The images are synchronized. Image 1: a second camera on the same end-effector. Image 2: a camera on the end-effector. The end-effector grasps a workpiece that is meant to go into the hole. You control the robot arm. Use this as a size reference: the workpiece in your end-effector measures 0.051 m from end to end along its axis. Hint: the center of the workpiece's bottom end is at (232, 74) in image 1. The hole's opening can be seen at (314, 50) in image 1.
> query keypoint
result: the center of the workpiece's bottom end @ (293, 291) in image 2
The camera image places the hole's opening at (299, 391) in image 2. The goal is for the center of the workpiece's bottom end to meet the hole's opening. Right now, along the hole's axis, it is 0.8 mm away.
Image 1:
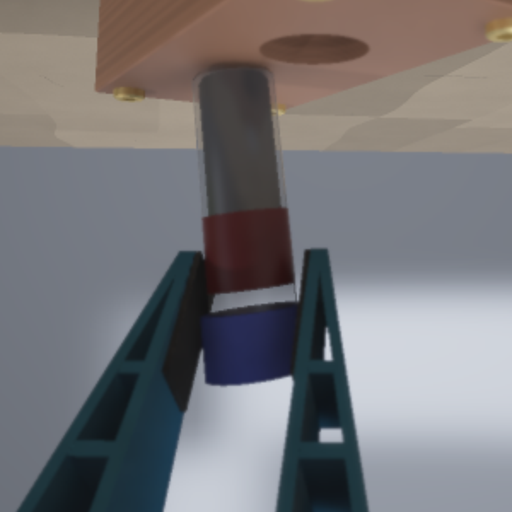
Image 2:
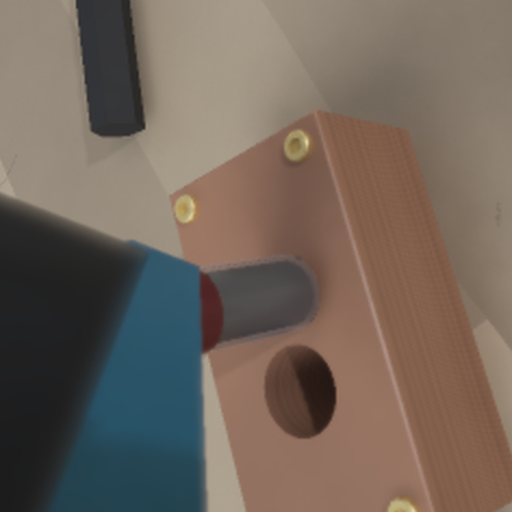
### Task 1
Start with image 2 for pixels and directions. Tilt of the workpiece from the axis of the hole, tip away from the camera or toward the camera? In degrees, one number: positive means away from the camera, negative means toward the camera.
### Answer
-3.5
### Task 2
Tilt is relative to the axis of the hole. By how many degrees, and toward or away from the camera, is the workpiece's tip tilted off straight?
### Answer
3.5 degrees, toward the camera.
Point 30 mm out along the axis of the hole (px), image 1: (316, 236)
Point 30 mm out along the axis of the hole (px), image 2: (182, 416)
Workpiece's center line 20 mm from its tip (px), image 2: (216, 306)
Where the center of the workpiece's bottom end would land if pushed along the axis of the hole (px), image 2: (296, 291)
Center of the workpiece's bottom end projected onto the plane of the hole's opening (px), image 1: (232, 69)
